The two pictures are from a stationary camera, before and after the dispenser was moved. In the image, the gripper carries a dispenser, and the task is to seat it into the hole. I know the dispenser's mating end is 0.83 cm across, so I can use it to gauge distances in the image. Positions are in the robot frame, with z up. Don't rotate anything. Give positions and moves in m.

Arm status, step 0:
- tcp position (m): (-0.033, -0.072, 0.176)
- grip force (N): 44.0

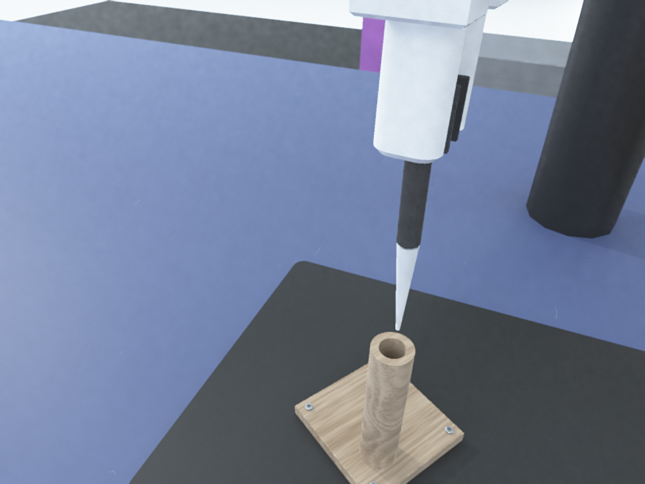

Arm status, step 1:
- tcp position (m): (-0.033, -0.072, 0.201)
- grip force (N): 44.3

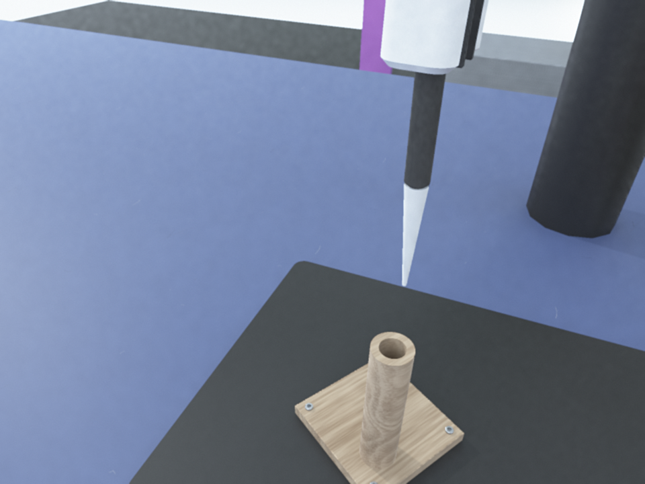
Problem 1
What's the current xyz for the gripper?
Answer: (-0.033, -0.072, 0.201)
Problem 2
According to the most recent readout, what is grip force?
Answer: 44.3 N
